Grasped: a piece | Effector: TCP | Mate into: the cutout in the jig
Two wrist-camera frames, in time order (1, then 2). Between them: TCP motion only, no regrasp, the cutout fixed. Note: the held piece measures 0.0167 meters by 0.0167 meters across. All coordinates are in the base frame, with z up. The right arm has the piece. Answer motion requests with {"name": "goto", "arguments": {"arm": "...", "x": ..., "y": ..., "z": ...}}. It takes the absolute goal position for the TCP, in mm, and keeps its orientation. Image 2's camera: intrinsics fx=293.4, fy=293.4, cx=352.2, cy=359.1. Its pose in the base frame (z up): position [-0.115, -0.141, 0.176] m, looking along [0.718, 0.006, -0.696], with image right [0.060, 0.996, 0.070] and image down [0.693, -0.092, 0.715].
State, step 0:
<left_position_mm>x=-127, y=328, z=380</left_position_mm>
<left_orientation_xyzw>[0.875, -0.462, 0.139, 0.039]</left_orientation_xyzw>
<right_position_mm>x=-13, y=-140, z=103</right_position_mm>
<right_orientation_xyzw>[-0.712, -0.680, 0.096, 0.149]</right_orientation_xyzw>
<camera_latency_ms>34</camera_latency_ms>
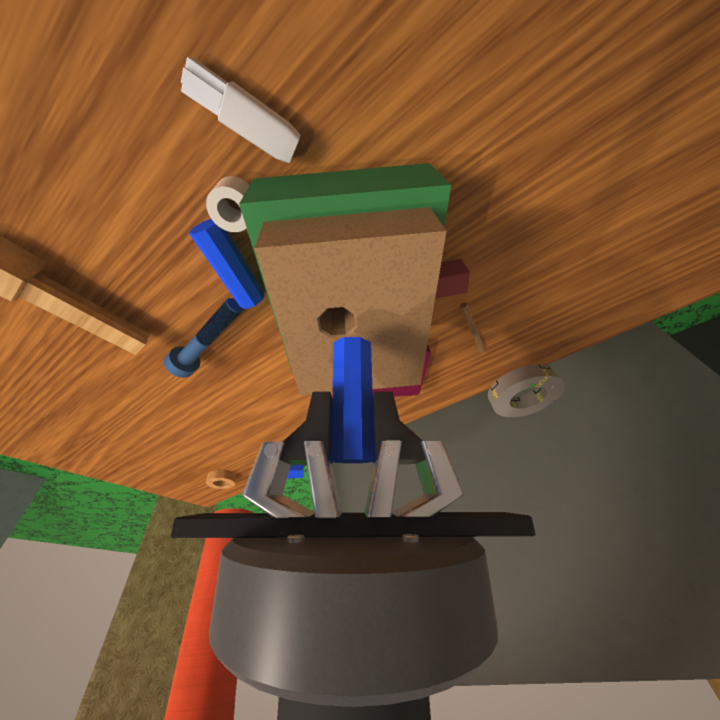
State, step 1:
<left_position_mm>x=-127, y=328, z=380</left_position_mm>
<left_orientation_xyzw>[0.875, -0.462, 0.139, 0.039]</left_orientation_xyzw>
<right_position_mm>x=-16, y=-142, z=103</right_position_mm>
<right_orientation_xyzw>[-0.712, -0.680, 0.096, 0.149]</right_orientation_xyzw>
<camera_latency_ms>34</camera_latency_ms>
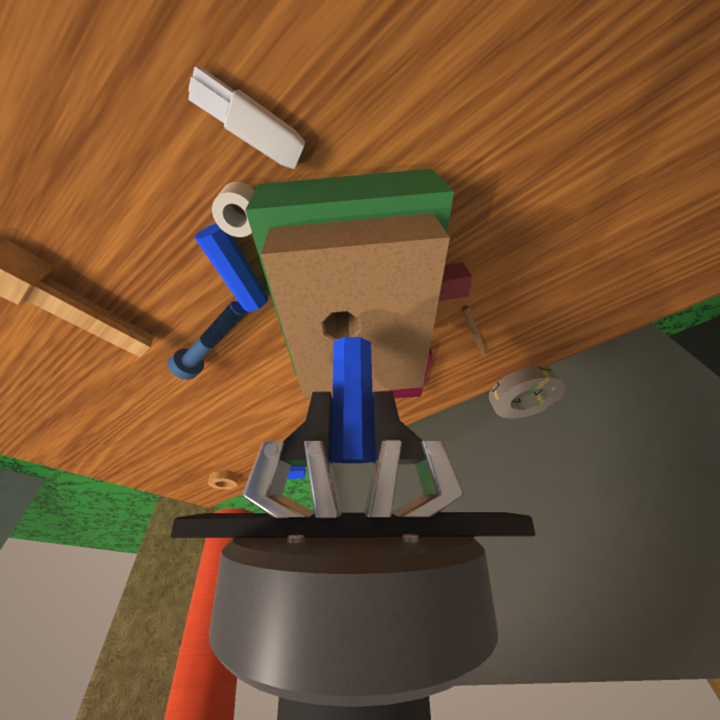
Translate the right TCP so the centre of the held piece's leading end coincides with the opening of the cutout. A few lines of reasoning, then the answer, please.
Now at x=-16, y=-142, z=103
Move by x=0, y=-4, z=-14
x: -16 + 0 = -16
y: -142 - 4 = -146
z: 103 - 14 = 89
Answer: {"name": "goto", "arguments": {"arm": "right", "x": -16, "y": -146, "z": 89}}
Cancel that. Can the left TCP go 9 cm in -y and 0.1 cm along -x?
{"name": "goto", "arguments": {"arm": "left", "x": -128, "y": 238, "z": 380}}
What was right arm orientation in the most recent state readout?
[-0.712, -0.680, 0.096, 0.149]
